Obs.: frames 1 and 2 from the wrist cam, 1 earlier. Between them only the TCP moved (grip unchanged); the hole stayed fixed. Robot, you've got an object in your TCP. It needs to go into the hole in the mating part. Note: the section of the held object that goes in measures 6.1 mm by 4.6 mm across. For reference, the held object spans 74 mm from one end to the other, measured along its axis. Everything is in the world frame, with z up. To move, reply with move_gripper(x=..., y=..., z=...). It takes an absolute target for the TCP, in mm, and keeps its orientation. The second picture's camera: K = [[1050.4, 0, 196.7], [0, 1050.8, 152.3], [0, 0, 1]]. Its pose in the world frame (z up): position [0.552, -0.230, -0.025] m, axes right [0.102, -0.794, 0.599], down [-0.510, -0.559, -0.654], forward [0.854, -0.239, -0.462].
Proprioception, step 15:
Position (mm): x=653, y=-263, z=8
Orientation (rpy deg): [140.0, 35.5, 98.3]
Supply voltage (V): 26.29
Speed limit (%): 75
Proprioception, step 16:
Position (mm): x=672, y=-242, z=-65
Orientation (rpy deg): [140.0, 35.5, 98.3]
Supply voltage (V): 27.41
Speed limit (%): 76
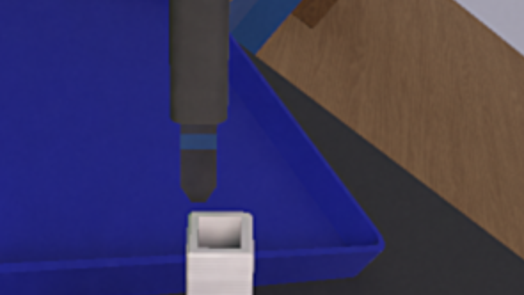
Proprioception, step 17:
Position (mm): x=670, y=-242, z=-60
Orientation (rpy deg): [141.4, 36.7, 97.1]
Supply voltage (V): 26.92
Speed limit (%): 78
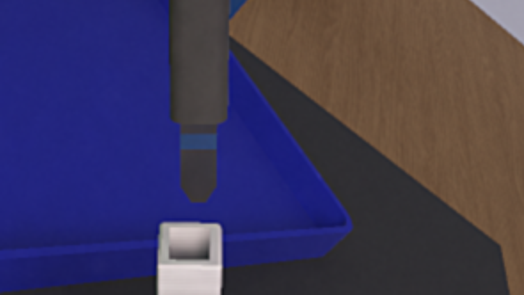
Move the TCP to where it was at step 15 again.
move_gripper(x=653, y=-263, z=8)
